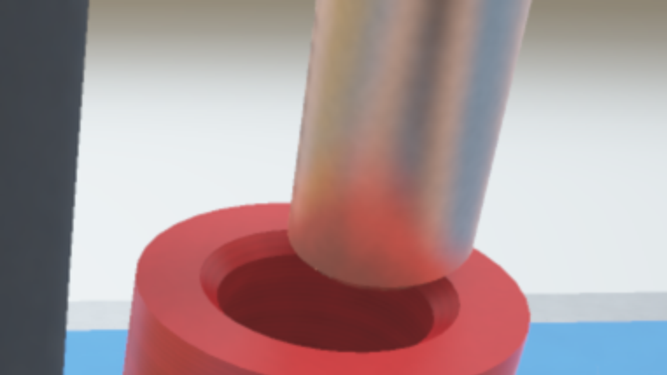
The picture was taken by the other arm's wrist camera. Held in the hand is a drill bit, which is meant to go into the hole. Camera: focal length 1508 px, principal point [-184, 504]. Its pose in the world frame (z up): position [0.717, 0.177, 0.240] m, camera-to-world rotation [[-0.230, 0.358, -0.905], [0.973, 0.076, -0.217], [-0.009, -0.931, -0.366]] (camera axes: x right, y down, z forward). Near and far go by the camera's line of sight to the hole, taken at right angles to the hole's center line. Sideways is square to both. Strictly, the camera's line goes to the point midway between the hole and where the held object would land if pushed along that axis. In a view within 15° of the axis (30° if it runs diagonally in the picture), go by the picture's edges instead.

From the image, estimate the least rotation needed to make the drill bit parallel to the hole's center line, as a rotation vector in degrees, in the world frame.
[-3, -9, 1]
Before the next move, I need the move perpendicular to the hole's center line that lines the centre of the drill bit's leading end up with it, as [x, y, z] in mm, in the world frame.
[4.4, -3.4, -1.0]
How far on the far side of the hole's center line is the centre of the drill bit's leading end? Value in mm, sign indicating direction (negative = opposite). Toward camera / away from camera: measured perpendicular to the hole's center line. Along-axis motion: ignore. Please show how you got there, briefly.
Leading end at [376, 247], hole at [327, 286]
Gap along the axis ≈ 1.2 mm
Pushed straight in, it lands at [373, 261]
Its miss has a component of 32.2 px away from the camera
Scale that way ≈ 6.51 px/mm
Offset = 32.2 / 6.51 = 4.9 mm
Answer: +4.9
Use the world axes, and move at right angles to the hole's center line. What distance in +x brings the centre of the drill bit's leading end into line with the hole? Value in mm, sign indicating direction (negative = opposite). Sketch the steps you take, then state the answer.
Move right ≈ -2.7 mm, along [0.13, 0.99, -0.09]
Move away from the camera ≈ -5.0 mm, along [-0.95, 0.15, 0.26]
x: -2.7 × 0.13 + -5.0 × -0.95 = 4.4 mm
Answer: +4.4
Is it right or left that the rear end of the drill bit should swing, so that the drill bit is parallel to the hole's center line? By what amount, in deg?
2 degrees right
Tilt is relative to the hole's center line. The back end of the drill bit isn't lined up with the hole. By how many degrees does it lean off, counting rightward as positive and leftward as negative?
-2°
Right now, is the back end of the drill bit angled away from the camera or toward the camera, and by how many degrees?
Toward the camera, 10 degrees
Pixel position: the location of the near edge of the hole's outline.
[315, 338]
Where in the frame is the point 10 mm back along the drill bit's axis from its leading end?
[398, 126]
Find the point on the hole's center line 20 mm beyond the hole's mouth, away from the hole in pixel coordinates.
[387, 6]
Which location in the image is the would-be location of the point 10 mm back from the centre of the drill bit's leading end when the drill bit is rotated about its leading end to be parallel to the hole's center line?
[407, 115]
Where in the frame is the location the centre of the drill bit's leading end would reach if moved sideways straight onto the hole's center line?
[330, 272]
